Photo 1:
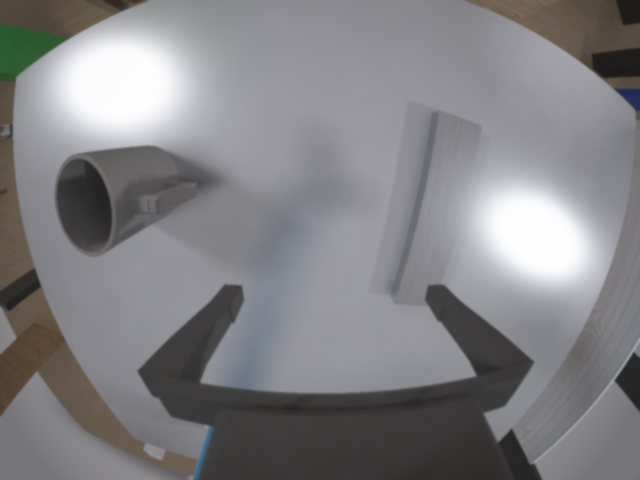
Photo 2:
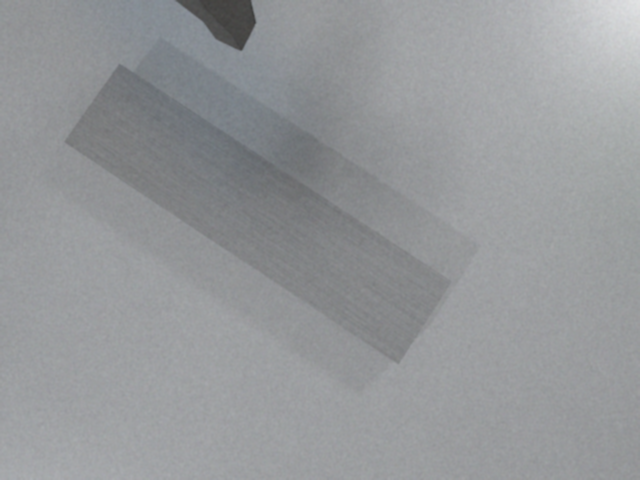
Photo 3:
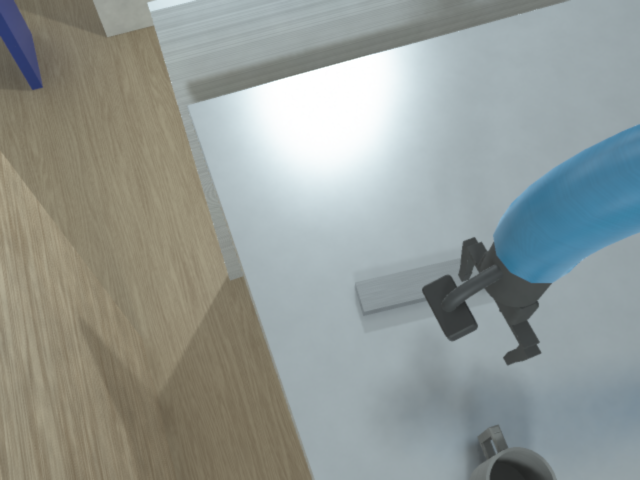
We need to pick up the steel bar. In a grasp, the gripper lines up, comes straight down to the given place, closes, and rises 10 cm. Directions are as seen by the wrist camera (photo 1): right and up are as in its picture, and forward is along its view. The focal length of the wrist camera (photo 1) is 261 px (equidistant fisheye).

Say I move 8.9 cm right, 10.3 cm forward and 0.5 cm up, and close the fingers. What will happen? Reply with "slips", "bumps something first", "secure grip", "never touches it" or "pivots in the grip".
pivots in the grip

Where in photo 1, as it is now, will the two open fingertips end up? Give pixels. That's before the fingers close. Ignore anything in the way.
[372, 265] and [464, 263]
